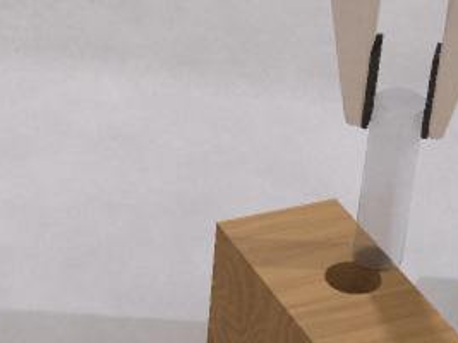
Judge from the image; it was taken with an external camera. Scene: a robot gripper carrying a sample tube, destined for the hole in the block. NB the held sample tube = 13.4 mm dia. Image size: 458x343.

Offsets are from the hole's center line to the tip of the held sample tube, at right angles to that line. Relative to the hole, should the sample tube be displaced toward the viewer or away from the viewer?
Toward the viewer
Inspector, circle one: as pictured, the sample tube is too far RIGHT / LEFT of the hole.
Right
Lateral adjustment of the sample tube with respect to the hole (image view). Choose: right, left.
Left
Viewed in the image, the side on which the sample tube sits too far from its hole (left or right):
Right
